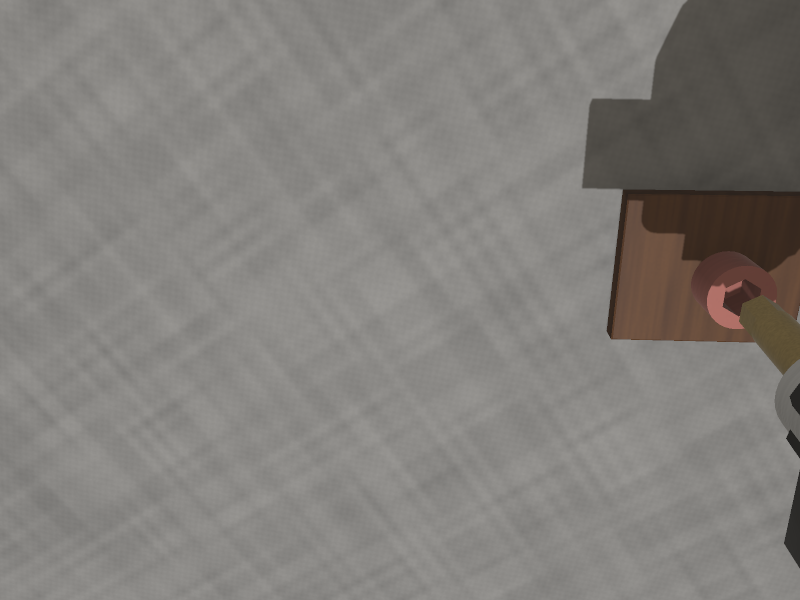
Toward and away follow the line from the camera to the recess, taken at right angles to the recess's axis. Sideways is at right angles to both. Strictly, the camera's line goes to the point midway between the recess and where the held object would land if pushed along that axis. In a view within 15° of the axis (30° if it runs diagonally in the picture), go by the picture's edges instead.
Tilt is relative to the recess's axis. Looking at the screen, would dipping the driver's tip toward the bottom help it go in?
Yes

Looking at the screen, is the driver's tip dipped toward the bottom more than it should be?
No
